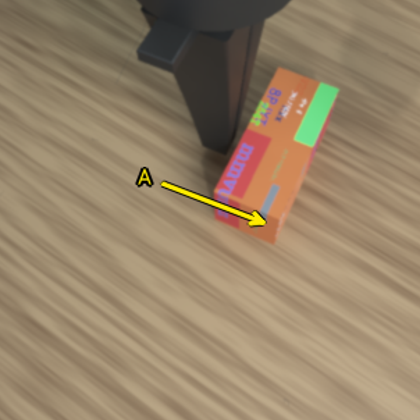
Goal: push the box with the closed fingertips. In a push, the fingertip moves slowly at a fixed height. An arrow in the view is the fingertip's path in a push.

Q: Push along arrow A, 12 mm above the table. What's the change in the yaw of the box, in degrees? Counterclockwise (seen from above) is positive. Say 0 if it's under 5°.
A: 36

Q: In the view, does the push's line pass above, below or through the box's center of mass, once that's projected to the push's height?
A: Below it

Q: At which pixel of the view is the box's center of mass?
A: (276, 155)

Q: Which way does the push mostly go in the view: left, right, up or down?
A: right
